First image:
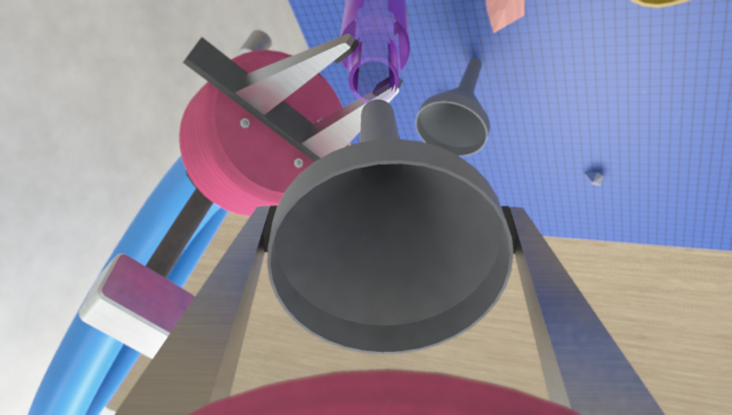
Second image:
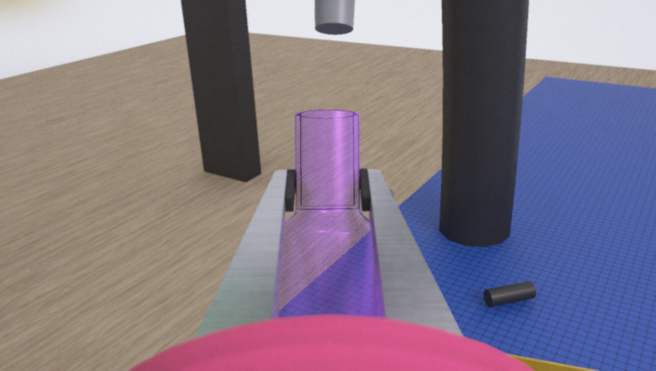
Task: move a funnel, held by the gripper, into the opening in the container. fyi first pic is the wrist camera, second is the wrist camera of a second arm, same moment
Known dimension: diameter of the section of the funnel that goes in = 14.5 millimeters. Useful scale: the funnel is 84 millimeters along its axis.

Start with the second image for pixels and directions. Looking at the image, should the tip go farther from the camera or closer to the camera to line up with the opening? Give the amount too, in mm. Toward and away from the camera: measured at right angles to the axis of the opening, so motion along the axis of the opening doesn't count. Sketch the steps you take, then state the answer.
The second image: tip at [334, 29], opening at [326, 114]
The first image: tip at [377, 114], opening at [373, 81]
Let g be the gap along the axis, d the offset away from the second image's camera, and s the offset to the right in the second image
s ≈ 2.4 mm
In the second image it looks 25.4 mm out along the axis: 0.99 g - 0.14 d = 25.4
In the first image it looks 1.6 mm across the axis (right is positive): 0.66 d + 0.75 s = 1.6
Solving: g = 25.6 mm, d = -0.3 mm
So: farther, 0.3 mm

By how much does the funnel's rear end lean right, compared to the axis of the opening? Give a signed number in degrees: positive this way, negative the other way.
+2

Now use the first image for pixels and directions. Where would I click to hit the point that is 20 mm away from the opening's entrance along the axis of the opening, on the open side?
[373, 103]

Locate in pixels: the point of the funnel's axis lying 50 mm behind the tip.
[383, 191]

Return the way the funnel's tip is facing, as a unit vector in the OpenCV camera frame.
[-0.02, -0.55, 0.83]

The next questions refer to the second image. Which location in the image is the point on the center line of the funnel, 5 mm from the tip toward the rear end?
[334, 12]

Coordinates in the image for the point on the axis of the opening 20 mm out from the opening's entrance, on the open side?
[326, 47]

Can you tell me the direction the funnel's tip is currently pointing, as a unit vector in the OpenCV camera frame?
[-0.02, 1.00, -0.05]

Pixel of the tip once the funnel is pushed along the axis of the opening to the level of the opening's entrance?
[334, 114]

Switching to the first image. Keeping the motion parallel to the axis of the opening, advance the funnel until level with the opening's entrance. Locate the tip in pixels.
[377, 85]

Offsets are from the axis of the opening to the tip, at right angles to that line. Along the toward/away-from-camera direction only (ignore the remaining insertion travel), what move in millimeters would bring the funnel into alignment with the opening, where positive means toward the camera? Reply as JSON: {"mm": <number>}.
{"mm": 1.8}

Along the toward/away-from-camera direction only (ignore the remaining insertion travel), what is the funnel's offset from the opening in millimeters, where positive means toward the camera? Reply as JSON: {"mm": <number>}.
{"mm": -1.8}
